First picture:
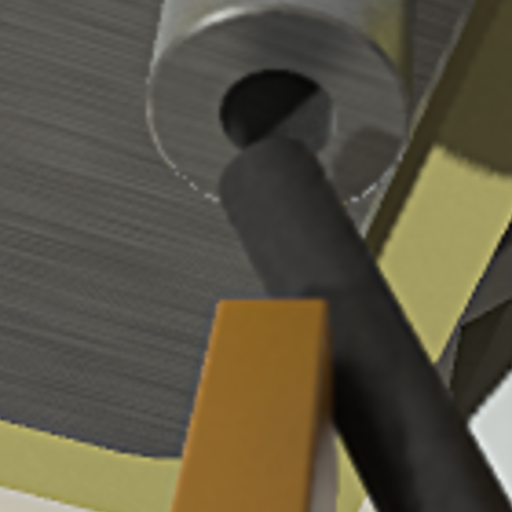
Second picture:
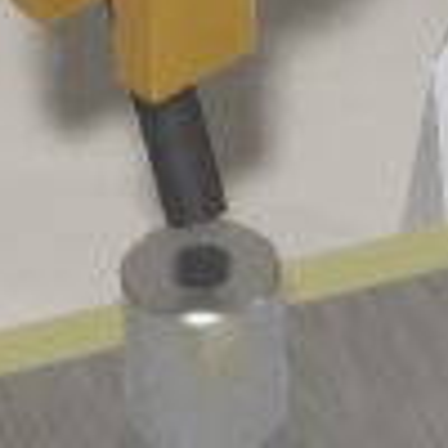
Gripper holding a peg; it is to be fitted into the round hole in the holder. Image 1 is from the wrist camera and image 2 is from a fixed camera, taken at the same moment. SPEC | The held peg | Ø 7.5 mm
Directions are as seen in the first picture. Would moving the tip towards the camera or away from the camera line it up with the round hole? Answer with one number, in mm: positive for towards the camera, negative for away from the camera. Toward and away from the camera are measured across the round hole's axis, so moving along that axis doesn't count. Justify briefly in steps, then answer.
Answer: The first picture: tip at [269, 181], round hole at [278, 117]
The second picture: tip at [197, 215], round hole at [200, 266]
Let g be the gap along the axis, d the offset away from the first picture's camera, and s the offset to the right in the first picture
s ≈ -0.1 mm
In the first picture it looks 4.5 mm out along the axis: 0.6 g + 0.8 d = 4.5
In the second picture it looks -0.2 mm across the axis (right is positive): 0.88 d - 0.48 s = -0.2
Solving: g = 7.9 mm, d = -0.3 mm
Answer: -0.3
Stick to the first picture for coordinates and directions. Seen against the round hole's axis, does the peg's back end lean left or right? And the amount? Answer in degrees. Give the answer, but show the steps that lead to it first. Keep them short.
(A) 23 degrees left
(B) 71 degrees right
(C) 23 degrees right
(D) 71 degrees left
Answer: Tip at [269, 181]
30 mm back along its center line: [427, 478]
If it were straight, that would be at [231, 493]
The difference has a component of 193.8 px right
At about 16.64 px/mm, that's 193.8 / 16.64 = 11.6 mm
Its back end leans asin(11.6 / 30) = 23° that way, so its tip points left
Answer: C
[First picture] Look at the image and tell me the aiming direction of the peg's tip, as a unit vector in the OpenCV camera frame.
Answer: [-0.39, -0.63, 0.68]
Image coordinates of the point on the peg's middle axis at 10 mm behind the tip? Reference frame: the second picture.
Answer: [175, 135]
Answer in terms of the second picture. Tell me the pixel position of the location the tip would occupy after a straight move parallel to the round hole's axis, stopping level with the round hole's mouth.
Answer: [199, 267]
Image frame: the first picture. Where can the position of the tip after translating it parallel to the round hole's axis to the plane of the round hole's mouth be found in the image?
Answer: [277, 114]
